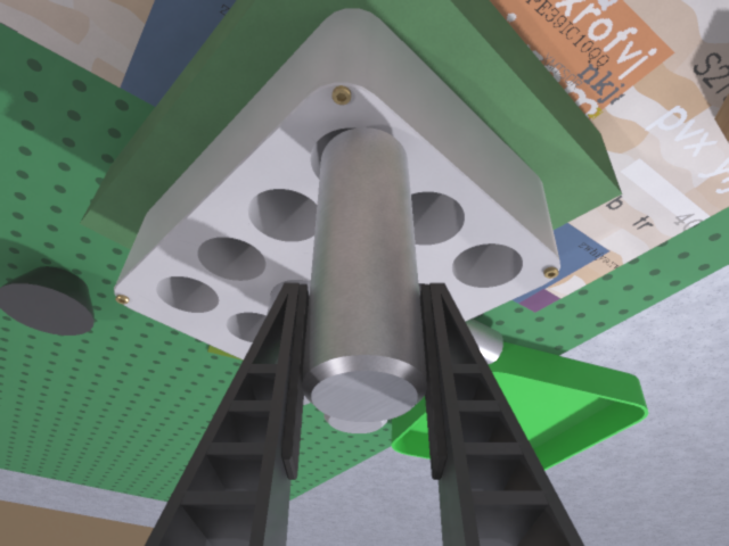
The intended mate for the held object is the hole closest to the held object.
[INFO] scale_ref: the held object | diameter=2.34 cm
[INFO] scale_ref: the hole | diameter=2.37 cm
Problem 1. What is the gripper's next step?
Swing the held object's tail end 3.0° left and 2.8° away from the camera, pivoting on its tip. Shift the held object 3.2 mm left and 4.3 mm away from the camera. Then guide it straight in.
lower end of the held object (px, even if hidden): (364, 160)
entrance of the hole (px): (352, 163)
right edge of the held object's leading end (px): (400, 163)
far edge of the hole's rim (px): (349, 193)
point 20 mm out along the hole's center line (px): (347, 213)
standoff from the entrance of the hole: 3.6 mm
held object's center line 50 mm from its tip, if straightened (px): (351, 313)
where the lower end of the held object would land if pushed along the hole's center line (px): (365, 152)
